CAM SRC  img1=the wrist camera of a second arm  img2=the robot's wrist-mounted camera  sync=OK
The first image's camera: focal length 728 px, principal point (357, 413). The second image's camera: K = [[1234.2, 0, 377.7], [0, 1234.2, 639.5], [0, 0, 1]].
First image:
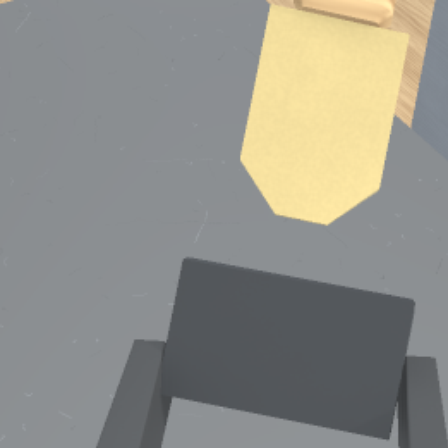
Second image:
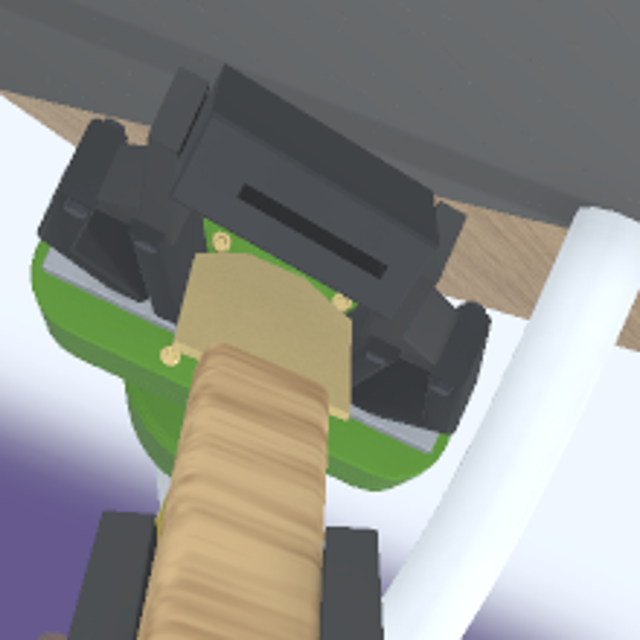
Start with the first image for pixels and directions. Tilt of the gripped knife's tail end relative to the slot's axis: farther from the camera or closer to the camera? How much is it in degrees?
0°
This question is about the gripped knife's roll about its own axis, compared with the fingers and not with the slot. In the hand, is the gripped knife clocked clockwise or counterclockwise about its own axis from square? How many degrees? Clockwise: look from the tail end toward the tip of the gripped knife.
clockwise, 21°
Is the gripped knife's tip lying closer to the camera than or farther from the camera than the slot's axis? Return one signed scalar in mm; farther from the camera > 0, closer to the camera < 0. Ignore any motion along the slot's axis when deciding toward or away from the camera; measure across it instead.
-3.2
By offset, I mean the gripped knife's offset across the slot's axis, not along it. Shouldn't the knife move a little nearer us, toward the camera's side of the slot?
No
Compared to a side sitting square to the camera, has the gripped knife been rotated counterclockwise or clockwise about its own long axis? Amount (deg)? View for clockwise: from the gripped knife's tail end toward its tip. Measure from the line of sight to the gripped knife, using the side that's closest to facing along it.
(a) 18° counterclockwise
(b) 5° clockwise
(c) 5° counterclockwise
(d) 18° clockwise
b
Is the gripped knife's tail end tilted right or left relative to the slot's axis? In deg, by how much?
0°
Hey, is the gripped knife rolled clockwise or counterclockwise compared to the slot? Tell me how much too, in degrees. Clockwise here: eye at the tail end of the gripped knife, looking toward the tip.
counterclockwise, 6°
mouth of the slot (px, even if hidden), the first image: (314, 286)
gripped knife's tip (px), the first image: (301, 219)
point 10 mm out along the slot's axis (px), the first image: (325, 232)
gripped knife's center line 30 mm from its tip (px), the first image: (334, 51)
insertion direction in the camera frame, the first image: [-0.19, 0.98, 0.00]
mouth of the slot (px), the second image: (314, 232)
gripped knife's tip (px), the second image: (276, 268)
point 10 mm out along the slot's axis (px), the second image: (312, 258)
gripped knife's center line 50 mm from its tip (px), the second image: (255, 440)
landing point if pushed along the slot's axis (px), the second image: (280, 240)
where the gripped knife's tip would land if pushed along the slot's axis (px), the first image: (289, 278)
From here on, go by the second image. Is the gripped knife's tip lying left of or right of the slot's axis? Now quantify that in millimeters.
left, 5.2 mm
